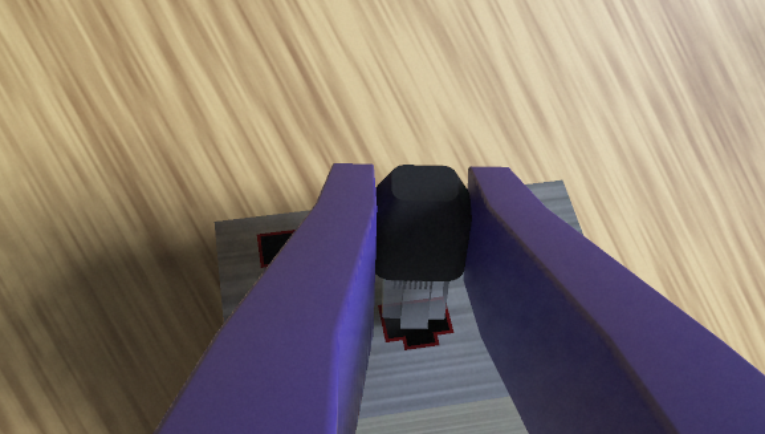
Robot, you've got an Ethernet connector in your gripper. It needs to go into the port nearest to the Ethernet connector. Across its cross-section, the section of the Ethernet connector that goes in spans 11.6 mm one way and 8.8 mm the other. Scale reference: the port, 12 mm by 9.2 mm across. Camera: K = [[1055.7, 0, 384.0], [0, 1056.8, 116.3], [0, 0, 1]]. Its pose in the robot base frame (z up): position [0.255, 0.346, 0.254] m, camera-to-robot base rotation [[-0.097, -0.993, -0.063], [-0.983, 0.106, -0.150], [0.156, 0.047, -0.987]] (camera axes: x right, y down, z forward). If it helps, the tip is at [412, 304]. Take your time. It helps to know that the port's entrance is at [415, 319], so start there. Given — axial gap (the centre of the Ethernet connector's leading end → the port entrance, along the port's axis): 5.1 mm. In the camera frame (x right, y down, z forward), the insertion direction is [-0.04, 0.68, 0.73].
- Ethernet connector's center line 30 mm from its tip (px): [423, 200]
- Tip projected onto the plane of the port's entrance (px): [411, 319]
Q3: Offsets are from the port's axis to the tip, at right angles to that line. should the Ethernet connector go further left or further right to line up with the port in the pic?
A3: further right
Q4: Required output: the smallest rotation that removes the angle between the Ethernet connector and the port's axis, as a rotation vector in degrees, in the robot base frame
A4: [0, -3, 0]
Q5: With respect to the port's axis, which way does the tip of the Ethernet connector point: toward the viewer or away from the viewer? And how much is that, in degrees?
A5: Toward, 3°
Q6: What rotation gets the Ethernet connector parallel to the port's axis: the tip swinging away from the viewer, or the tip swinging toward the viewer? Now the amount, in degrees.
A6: Away, 3°
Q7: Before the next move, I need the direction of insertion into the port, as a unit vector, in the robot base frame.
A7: [-0.72, 0.00, -0.70]
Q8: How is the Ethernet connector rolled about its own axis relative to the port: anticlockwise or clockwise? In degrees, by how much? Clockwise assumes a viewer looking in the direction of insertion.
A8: Clockwise, 10°
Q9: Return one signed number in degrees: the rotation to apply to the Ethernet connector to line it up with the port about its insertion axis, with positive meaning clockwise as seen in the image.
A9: -10
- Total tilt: 3°
